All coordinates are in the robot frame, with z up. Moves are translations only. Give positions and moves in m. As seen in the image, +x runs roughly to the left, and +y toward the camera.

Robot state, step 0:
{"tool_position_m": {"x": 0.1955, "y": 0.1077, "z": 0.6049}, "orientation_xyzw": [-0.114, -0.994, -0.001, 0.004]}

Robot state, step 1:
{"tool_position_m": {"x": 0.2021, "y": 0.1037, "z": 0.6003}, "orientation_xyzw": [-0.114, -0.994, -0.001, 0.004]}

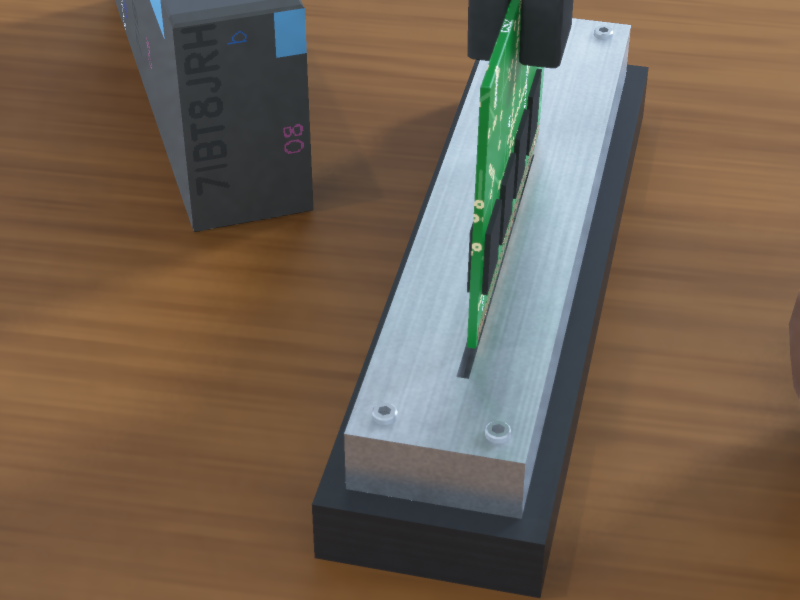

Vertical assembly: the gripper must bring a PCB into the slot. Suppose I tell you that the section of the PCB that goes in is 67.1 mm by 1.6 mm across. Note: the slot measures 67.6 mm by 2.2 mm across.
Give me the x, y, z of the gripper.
{"x": 0.2021, "y": 0.1037, "z": 0.6003}
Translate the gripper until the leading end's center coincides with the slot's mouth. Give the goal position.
{"x": 0.2038, "y": 0.1107, "z": 0.6001}
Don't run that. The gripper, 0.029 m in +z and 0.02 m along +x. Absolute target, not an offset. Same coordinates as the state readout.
{"x": 0.2221, "y": 0.1037, "z": 0.6293}
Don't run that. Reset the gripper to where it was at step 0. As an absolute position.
{"x": 0.1955, "y": 0.1077, "z": 0.6049}
